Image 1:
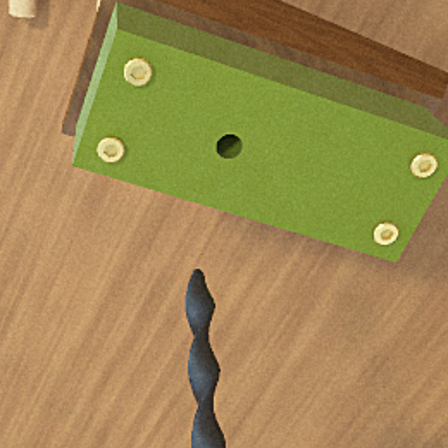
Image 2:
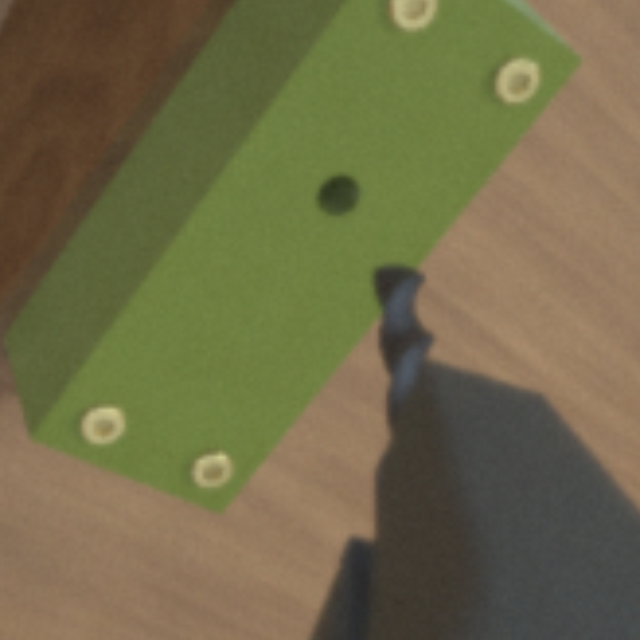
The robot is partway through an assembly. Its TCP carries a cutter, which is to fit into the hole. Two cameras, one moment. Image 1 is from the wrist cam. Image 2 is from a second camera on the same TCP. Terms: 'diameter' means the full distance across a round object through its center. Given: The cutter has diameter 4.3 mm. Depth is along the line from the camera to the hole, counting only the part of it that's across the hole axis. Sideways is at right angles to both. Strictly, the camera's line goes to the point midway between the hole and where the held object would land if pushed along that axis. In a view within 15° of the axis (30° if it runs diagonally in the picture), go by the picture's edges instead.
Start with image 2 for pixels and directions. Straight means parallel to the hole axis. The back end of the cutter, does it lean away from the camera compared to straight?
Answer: No
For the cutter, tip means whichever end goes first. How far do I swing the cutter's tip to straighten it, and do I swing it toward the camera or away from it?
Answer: 15°, toward the camera
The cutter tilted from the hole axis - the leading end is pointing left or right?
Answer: Right
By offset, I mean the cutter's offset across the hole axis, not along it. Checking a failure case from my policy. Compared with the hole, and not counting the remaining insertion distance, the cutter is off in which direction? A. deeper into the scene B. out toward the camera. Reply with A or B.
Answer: B
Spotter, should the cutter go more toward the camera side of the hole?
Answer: No
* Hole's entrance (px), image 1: (229, 146)
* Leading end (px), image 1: (198, 278)
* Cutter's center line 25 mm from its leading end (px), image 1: (207, 430)
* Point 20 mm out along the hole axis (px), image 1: (246, 196)
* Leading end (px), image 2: (398, 275)
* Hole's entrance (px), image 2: (338, 196)
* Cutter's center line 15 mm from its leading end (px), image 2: (410, 362)
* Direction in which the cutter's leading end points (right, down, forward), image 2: [-0.05, -0.53, 0.85]
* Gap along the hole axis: 31.1 mm
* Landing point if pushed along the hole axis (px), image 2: (293, 108)
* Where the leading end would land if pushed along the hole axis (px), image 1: (181, 187)
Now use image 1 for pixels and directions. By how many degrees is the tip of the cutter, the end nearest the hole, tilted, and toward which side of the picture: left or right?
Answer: 7° to the right
